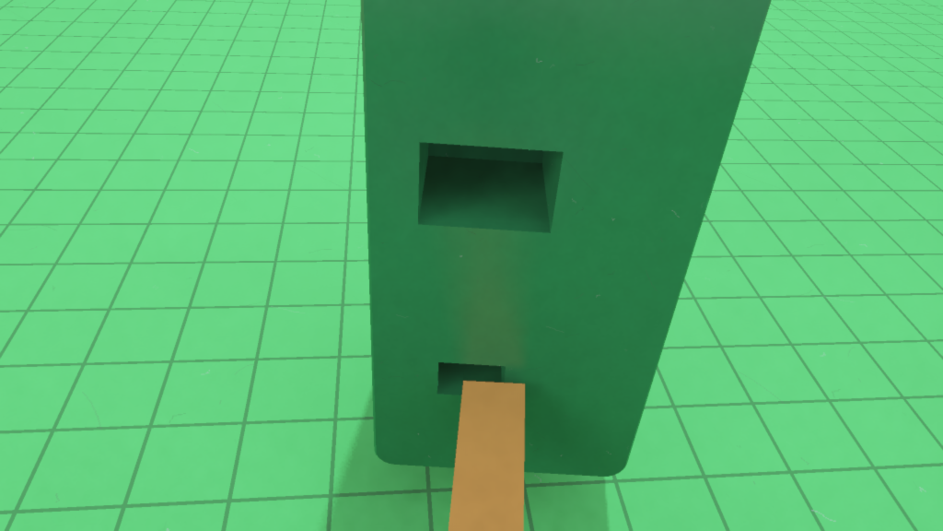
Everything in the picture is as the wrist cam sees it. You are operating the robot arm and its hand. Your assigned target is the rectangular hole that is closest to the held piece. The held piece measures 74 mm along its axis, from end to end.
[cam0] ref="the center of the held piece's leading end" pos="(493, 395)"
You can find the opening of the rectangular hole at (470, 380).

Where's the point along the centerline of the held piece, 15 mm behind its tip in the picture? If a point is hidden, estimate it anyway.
(489, 471)

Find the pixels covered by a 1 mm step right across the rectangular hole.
5.9

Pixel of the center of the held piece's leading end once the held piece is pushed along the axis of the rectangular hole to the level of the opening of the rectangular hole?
(493, 388)

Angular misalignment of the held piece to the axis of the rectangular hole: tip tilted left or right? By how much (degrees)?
3° right

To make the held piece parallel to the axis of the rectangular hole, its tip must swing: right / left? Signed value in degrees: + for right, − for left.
-3

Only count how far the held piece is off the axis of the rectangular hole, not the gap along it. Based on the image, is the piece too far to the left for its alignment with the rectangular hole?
No

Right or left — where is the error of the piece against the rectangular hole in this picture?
Right

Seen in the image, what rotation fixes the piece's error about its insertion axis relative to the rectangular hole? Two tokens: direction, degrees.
clockwise 4

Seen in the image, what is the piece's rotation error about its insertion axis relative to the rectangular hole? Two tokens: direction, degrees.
anticlockwise 4

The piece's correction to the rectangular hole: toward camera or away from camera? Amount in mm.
Toward camera, 1.8 mm.

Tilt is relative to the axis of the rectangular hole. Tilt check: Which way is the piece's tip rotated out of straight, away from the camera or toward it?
The tip is rotated 2° toward the camera.

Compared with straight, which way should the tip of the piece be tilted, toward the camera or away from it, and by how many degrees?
Away from the camera, 2°
